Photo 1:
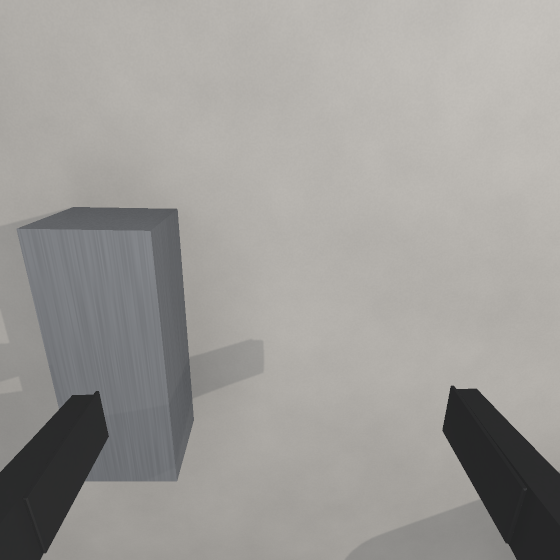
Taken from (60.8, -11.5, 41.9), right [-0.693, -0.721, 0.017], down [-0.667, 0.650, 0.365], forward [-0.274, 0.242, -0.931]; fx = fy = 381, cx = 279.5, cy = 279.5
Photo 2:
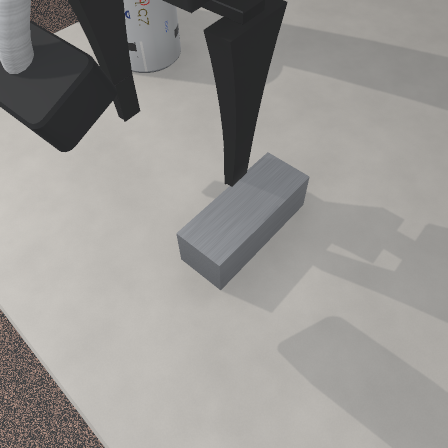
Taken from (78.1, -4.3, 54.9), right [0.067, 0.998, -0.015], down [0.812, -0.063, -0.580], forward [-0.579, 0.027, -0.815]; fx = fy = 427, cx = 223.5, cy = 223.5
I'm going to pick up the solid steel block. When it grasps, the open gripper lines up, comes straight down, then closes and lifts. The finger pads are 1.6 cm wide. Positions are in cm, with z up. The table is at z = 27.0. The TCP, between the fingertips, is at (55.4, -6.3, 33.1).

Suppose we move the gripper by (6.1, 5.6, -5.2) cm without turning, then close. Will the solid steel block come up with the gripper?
Yes.

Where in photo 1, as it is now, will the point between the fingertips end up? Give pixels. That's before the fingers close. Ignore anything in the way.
(70, 316)

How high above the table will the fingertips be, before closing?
0.9 cm
